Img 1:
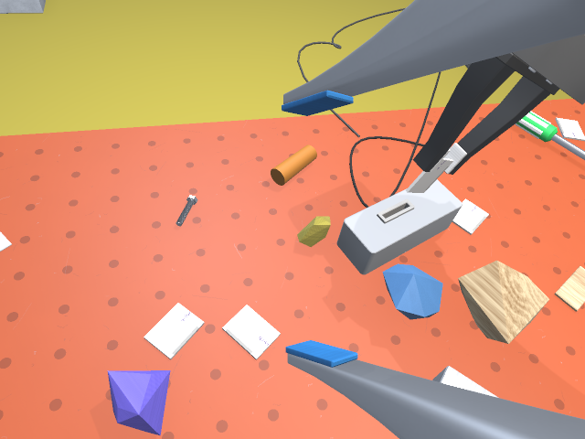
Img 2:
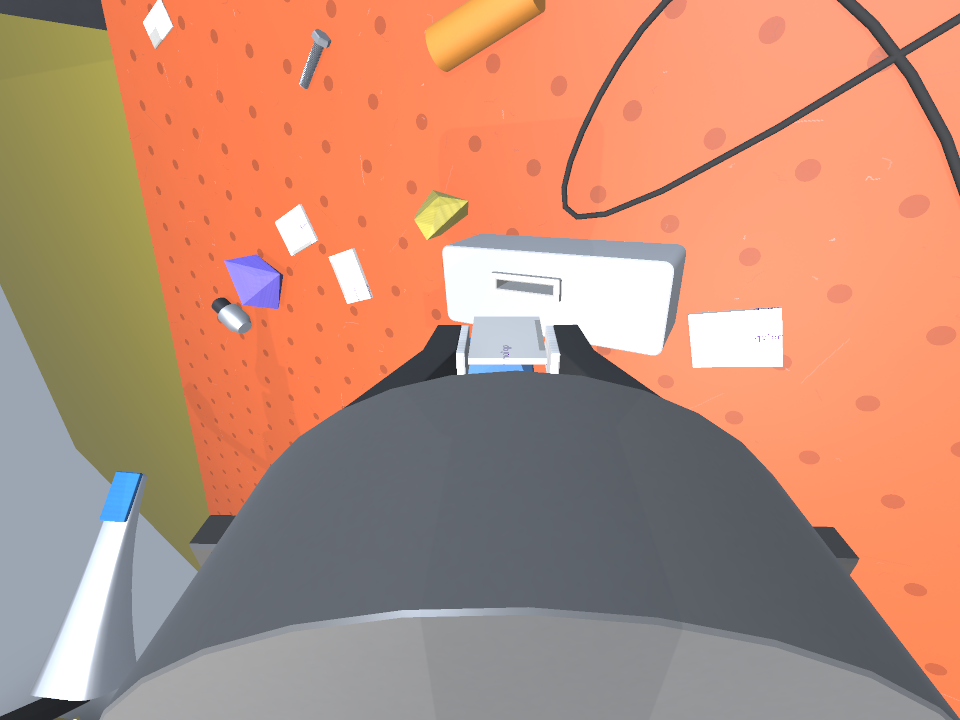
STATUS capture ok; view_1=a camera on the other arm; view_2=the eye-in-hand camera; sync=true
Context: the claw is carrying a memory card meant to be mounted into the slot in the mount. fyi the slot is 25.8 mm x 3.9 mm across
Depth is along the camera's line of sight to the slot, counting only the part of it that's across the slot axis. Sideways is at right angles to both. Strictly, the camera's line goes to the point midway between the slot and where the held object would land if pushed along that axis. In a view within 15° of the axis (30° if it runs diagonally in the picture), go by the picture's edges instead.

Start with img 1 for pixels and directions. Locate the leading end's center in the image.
(414, 192)

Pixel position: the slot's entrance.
(396, 210)

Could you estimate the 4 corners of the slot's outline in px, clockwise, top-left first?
(382, 214), (406, 202), (410, 205), (385, 218)

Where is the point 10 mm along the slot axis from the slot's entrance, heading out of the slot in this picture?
(400, 201)

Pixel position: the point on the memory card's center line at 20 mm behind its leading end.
(433, 171)

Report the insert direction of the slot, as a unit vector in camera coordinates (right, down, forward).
[-0.10, 0.61, 0.78]

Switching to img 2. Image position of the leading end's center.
(506, 318)

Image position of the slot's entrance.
(523, 287)

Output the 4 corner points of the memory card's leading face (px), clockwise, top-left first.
(474, 316), (539, 316), (539, 321), (474, 321)

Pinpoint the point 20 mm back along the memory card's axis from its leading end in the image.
(507, 343)

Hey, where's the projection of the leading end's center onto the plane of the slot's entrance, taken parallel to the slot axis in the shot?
(533, 299)

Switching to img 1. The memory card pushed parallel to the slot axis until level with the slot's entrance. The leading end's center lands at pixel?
(404, 212)

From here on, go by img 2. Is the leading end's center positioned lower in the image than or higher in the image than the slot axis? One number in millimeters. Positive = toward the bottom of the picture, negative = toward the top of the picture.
6.6

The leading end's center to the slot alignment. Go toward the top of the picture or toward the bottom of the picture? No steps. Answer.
Up

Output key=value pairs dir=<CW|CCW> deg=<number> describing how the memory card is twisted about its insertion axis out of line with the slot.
dir=CW deg=2

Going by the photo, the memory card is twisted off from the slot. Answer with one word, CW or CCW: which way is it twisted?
CW

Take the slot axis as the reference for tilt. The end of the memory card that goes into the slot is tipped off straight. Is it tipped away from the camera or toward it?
away

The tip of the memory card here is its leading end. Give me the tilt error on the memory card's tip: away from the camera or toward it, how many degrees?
Away from the camera, 21°
